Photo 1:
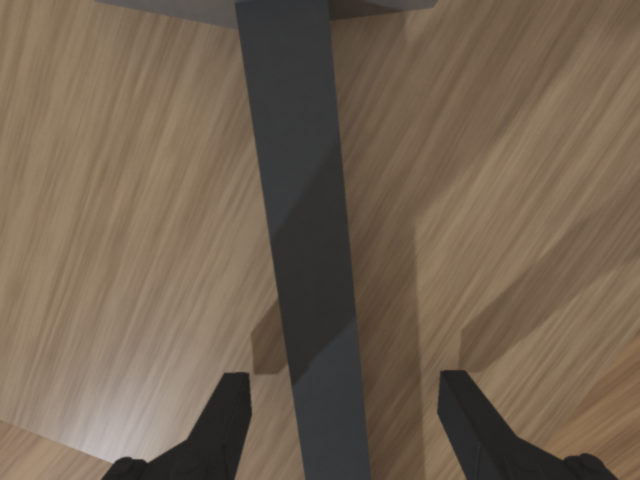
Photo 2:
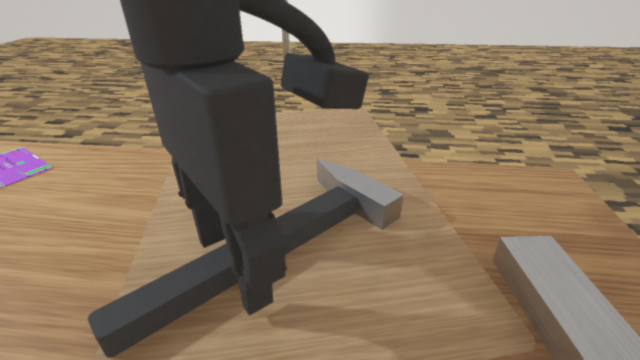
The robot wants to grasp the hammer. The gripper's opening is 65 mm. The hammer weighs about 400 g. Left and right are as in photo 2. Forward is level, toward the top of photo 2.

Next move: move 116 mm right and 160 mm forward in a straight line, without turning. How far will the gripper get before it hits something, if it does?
About 115 mm
